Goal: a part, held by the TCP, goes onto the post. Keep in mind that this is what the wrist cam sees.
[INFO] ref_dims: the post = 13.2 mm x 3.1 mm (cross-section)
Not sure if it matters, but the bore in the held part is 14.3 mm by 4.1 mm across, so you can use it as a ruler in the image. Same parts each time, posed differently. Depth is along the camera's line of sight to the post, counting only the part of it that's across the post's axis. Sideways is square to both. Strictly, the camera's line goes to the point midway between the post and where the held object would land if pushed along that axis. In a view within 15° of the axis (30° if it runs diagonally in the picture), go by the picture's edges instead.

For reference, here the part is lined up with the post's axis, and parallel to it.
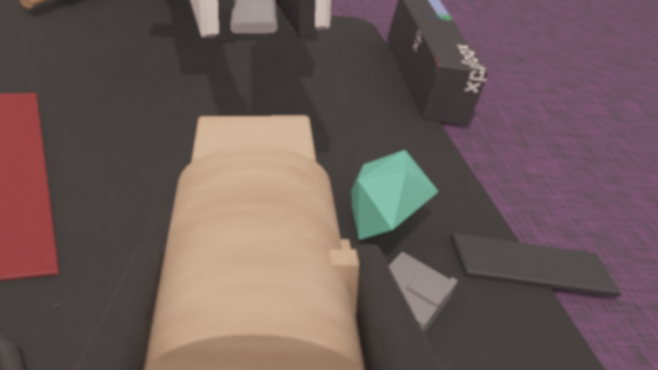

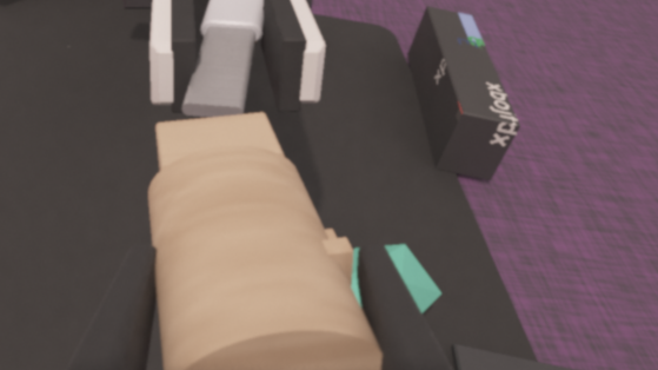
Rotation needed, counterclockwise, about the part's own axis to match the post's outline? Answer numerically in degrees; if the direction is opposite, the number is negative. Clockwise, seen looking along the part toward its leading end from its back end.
-3
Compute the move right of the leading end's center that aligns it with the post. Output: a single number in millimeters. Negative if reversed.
-1.4
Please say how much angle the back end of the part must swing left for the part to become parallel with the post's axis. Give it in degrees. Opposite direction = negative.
+13
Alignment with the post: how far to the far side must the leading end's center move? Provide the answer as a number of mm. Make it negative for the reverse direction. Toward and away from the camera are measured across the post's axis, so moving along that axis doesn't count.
+1.4
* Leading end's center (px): (212, 142)
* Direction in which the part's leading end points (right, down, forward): [-0.15, -0.40, 0.90]

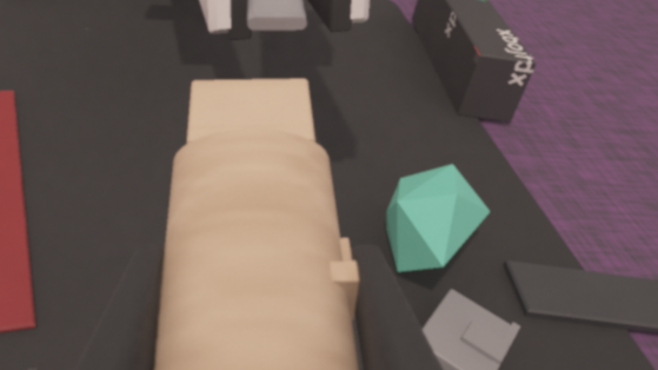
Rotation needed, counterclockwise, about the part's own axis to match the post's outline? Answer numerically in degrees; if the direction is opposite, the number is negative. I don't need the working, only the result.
0
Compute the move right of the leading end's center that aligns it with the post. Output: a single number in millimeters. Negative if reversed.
+6.2
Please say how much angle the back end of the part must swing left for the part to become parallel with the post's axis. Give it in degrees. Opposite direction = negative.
0
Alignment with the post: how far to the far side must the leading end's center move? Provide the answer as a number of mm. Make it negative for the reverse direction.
-4.2
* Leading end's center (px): (249, 102)
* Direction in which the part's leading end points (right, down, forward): [0.01, -0.63, 0.78]

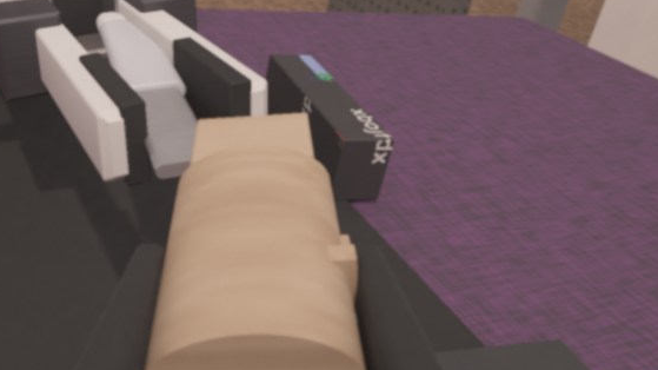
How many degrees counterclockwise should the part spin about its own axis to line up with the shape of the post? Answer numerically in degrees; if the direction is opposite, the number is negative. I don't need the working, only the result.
-4
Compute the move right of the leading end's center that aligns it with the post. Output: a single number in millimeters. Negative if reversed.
-13.9
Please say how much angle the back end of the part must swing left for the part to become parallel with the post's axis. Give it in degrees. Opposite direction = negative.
-17
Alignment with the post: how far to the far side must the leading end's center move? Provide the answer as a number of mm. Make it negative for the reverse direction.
+0.5
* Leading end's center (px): (253, 141)
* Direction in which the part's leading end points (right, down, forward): [0.03, -0.41, 0.91]

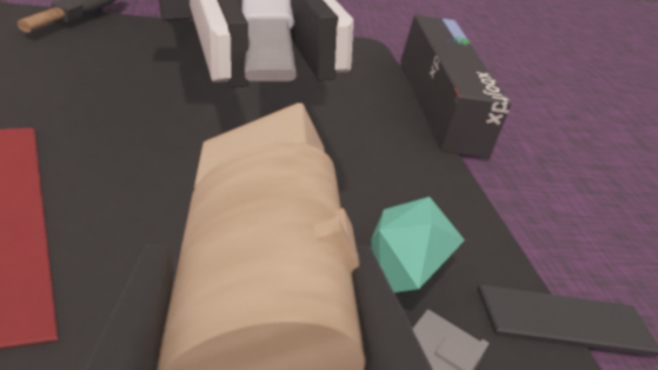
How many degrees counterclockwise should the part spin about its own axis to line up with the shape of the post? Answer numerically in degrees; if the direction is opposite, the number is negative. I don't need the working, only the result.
-25
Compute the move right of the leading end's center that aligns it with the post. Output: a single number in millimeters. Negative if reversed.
+2.3
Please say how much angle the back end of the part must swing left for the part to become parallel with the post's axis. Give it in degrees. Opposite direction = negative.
-2
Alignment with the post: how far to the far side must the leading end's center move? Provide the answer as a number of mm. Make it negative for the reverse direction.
+4.9
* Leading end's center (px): (263, 145)
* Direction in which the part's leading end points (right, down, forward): [0.06, -0.38, 0.92]

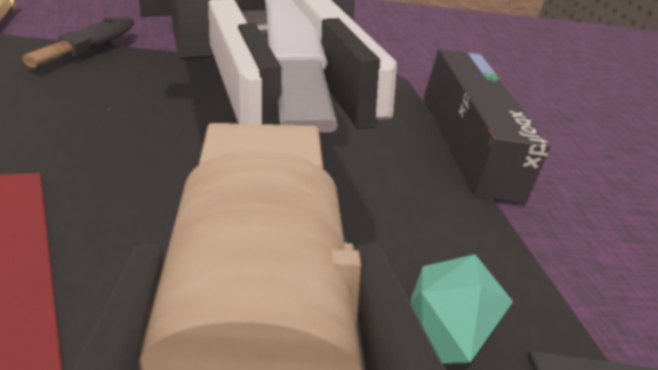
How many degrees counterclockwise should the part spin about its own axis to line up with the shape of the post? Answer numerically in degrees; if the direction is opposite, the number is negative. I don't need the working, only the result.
+1
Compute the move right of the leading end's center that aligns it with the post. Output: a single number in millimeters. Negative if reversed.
+10.3
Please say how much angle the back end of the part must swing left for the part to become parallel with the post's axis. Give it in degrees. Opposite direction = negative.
-2
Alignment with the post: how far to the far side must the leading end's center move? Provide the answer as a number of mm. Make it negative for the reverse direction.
+7.5
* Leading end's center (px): (262, 150)
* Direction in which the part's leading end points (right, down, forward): [0.07, -0.36, 0.93]
